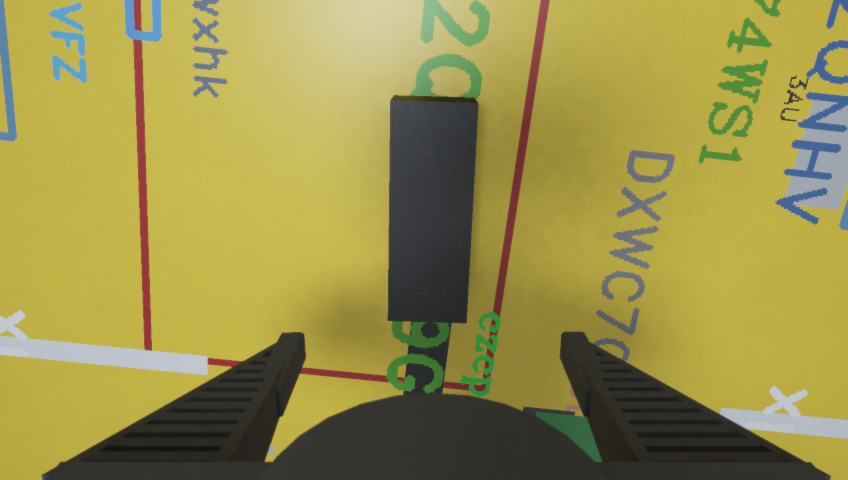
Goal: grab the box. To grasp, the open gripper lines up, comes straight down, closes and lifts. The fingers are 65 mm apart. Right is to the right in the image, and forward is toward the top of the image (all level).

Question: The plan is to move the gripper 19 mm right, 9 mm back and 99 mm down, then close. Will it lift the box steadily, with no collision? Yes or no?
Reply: No

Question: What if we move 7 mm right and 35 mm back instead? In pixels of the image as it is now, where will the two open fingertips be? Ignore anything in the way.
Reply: (337, 459) and (575, 460)
